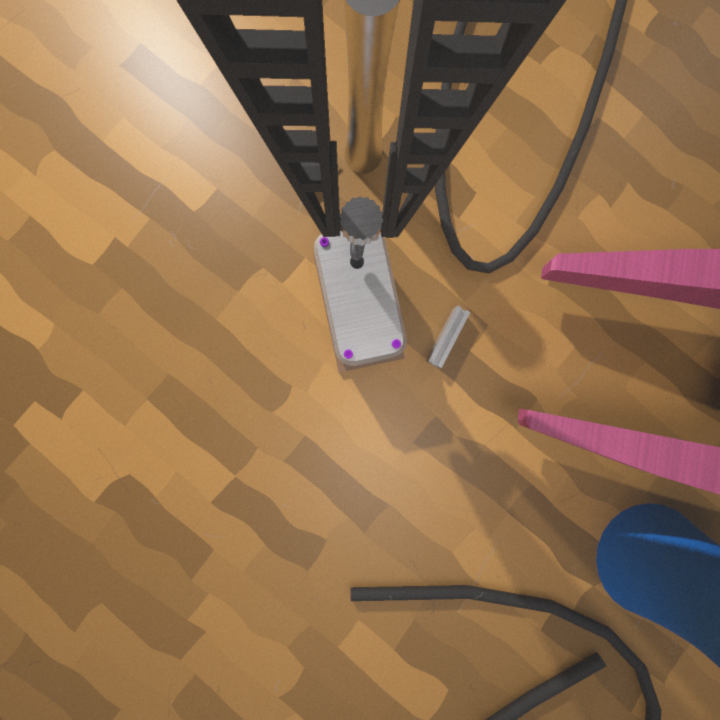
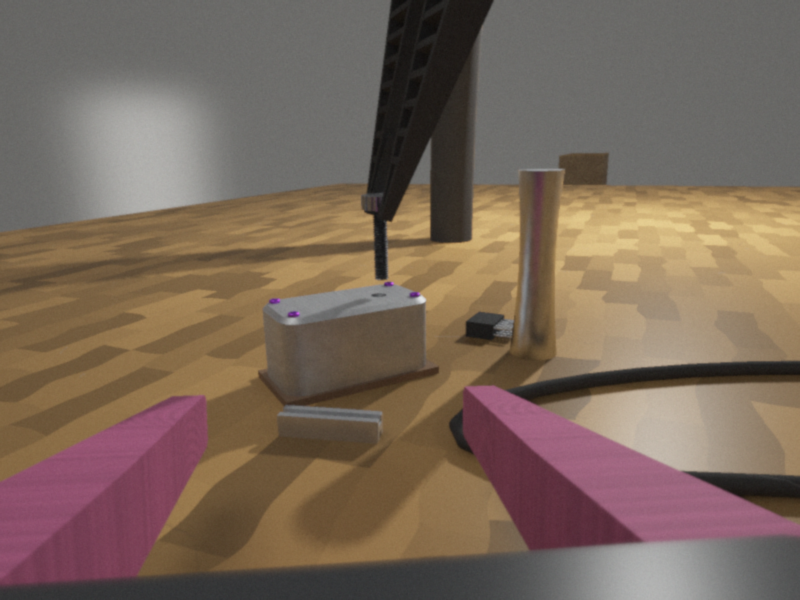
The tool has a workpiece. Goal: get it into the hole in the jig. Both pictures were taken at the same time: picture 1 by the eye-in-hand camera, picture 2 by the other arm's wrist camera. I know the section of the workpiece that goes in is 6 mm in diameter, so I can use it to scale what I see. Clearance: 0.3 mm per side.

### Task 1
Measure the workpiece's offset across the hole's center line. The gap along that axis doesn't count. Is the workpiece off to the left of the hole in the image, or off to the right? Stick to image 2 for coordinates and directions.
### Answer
It's off to the right.

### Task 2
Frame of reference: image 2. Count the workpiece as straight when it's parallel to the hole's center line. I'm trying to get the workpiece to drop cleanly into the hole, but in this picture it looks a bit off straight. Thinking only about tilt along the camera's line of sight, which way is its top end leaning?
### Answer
Toward the camera

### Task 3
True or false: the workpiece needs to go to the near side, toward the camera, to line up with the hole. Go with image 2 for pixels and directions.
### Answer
True
